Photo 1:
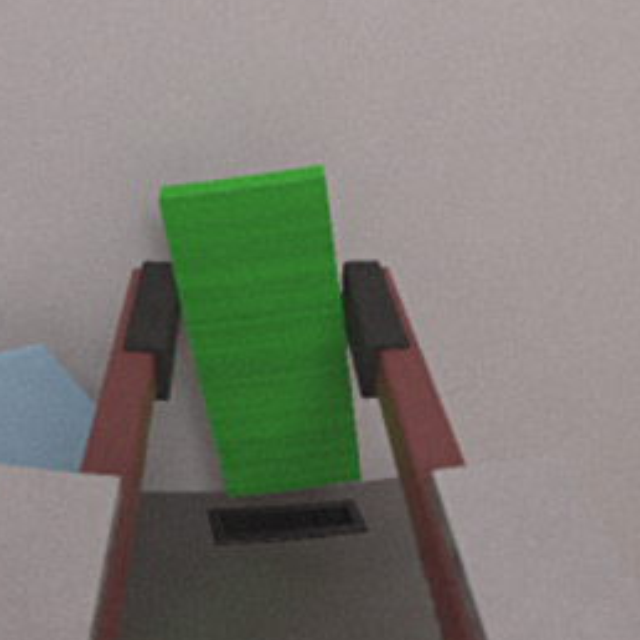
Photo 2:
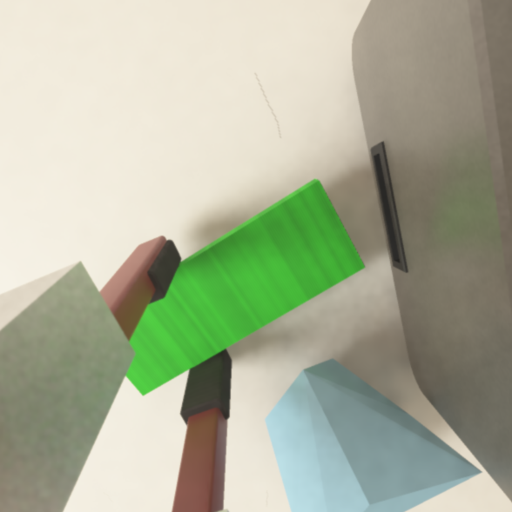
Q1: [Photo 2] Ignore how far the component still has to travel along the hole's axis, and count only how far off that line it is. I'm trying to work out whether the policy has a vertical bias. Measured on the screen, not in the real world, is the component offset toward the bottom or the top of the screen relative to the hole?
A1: Bottom

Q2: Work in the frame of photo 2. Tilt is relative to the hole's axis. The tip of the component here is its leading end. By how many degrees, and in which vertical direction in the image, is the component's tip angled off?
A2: 17° up
